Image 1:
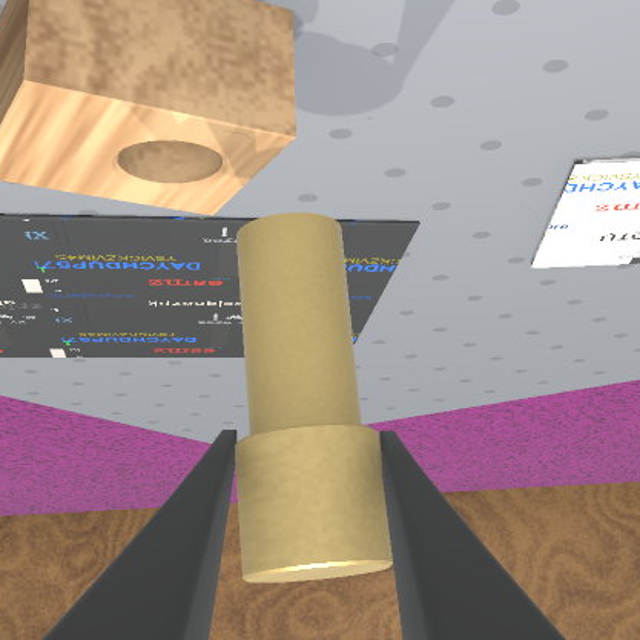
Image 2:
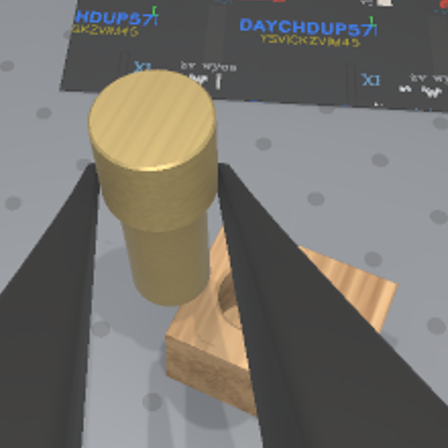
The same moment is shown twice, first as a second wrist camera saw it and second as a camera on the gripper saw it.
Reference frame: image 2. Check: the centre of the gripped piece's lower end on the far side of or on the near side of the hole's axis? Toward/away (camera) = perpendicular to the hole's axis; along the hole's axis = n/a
near side
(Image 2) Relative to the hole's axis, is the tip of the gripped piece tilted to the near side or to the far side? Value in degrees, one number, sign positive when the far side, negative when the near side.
1
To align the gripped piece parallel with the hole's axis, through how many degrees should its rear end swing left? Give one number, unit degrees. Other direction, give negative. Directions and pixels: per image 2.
-3
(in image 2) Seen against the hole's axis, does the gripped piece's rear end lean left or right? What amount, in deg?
3 degrees left
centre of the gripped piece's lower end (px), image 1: (288, 233)
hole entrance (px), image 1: (170, 166)
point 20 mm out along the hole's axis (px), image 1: (168, 273)
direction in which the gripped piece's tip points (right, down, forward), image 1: [-0.10, -0.94, 0.34]
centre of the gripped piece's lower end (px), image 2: (171, 271)
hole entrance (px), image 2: (256, 295)
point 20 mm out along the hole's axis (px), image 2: (262, 253)
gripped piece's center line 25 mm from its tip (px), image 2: (163, 212)
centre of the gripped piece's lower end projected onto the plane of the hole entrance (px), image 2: (171, 298)
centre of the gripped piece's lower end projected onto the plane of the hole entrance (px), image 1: (287, 162)
